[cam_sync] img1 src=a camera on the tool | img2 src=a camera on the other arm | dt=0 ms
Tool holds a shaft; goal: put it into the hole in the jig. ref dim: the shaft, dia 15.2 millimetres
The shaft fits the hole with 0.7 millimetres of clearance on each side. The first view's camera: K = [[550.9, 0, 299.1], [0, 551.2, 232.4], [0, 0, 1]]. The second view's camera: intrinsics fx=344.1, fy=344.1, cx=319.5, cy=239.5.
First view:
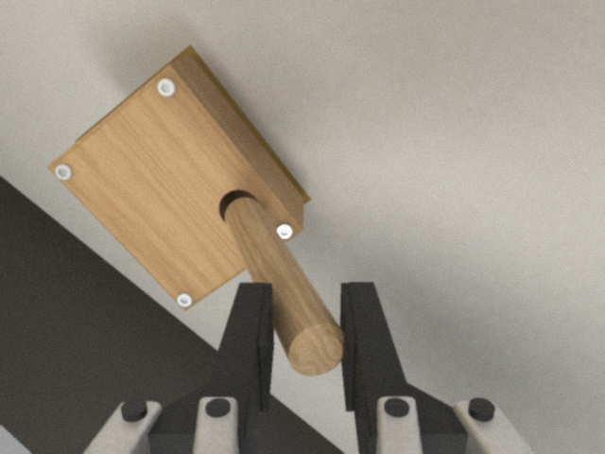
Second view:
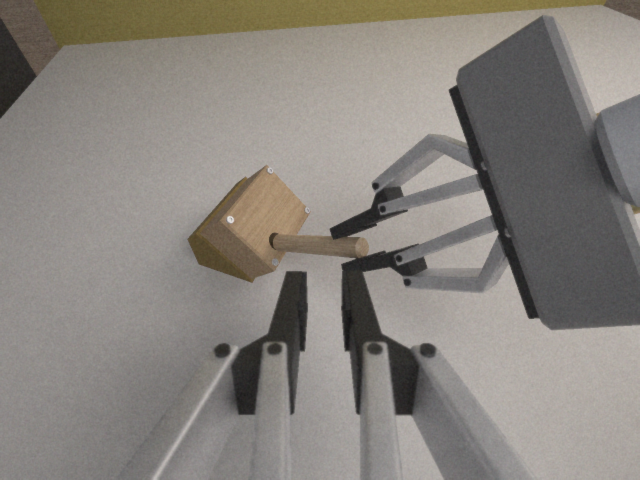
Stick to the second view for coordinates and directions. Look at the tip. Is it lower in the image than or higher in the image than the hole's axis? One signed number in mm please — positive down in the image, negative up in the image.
1.6

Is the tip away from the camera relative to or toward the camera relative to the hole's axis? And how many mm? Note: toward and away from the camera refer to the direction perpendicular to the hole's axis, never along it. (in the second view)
toward, 1.1 mm

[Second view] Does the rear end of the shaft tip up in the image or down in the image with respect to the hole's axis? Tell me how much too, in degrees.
down, 17°
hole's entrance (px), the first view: [239, 209]
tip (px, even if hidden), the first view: [243, 214]
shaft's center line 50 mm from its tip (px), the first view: [274, 271]
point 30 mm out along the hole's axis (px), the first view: [230, 240]
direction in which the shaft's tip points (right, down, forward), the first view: [-0.29, -0.39, 0.88]
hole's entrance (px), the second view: [276, 241]
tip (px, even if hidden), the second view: [278, 242]
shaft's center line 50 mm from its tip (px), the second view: [318, 245]
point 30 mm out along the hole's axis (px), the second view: [297, 232]
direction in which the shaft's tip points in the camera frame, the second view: [-0.72, -0.04, 0.70]
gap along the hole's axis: 3.0 mm
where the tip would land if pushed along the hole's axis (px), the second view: [276, 243]
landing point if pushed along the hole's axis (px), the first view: [243, 211]
